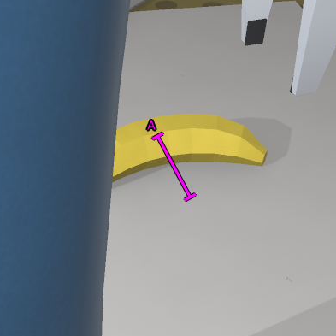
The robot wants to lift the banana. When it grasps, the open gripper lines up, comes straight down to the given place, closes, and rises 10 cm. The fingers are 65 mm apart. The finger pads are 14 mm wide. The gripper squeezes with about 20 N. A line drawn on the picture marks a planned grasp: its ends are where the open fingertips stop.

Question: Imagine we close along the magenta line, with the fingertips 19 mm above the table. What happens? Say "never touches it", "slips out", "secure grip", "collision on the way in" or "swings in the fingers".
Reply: collision on the way in
